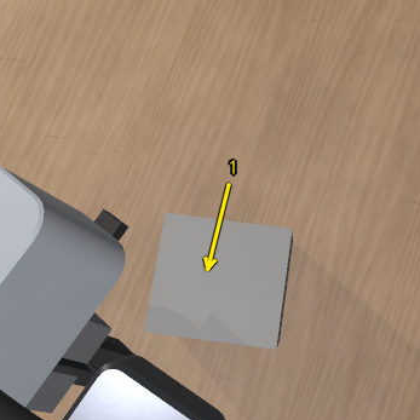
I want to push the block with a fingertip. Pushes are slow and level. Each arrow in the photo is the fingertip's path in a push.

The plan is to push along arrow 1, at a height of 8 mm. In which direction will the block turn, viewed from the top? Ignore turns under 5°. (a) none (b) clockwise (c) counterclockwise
c
